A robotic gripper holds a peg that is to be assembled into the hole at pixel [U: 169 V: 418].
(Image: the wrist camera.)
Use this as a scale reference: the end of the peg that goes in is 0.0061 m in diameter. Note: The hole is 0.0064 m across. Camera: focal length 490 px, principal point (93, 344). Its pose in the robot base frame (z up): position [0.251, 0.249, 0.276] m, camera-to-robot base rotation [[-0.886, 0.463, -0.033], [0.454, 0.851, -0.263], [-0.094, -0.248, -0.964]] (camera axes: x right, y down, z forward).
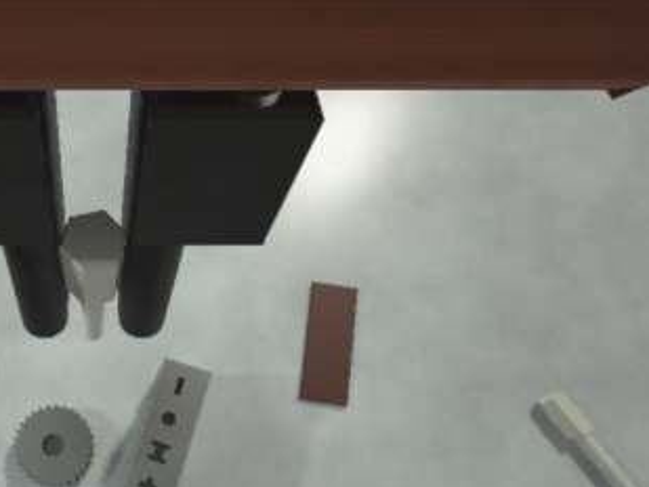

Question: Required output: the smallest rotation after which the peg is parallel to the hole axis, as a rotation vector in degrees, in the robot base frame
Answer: [4, 4, 0]
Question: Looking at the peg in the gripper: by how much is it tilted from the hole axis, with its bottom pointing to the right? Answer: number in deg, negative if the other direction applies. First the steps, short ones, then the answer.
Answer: Bottom at (93, 331)
50 mm back along its center line: (93, 274)
If it were straight, that would be at (71, 266)
The difference has a component of 22.2 px to the right
At about 4.72 px/mm, that's 22.2 / 4.72 = 4.7 mm
Its tail end leans asin(4.7 / 50) = 5° that way, so its bottom points to the left
=> -5
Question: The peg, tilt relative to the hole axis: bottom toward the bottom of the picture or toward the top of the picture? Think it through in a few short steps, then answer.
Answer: Bottom at (93, 331)
50 mm back along its center line: (93, 274)
If it were straight, that would be at (71, 266)
The difference has a component of 8.5 px toward the bottom of the picture
At about 4.42 px/mm, that's 8.5 / 4.42 = 1.9 mm
Its tail end leans asin(1.9 / 50) = 2° that way, so its bottom points toward the top of the picture
=> up
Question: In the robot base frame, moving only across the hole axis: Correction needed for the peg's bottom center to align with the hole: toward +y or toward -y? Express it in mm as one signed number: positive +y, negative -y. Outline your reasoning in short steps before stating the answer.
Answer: Move to the right ≈ 26.8 mm, along [-0.89, 0.46, 0.00]
Move toward the bottom of the picture ≈ 19.3 mm, along [0.46, 0.89, 0.00]
y: 26.8 × 0.46 + 19.3 × 0.89 = 29.5 mm
=> 29.5
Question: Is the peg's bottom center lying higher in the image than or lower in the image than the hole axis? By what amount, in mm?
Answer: 19.3 mm higher
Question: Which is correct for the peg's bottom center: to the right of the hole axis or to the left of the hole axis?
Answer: left
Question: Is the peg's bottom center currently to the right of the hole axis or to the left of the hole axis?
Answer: left
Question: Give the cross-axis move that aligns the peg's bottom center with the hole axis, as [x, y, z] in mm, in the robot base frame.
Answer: [-15.1, 29.4, 0.0]
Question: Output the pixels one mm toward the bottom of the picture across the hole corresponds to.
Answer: 2.2
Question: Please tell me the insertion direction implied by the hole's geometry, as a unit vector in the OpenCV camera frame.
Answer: [0.09, 0.25, 0.96]
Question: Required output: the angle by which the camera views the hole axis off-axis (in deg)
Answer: 7
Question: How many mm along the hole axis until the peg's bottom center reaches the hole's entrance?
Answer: Unclear when looking along the axis: roughly 70 to 94 mm. A side view would settle it.
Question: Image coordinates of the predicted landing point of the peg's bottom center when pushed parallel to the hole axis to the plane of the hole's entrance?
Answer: (109, 377)
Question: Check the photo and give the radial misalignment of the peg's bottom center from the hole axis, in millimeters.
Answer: 33.1
